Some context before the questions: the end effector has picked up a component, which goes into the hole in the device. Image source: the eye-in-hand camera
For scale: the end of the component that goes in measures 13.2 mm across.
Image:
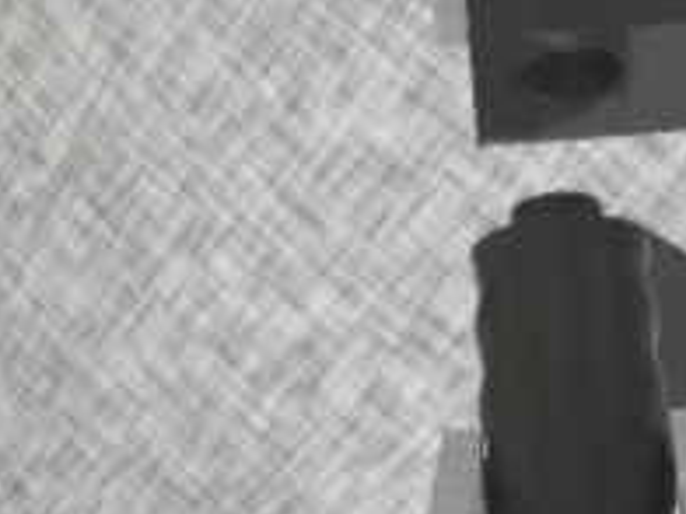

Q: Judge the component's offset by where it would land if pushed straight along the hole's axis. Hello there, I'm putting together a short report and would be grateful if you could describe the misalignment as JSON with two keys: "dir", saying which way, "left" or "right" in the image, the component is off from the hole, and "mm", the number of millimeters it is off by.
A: {"dir": "left", "mm": 3.8}
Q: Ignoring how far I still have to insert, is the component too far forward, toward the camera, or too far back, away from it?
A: It's too far back.
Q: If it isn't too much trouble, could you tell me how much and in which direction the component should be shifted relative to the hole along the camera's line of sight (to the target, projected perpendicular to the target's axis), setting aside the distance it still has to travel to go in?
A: 3.6 mm toward the camera
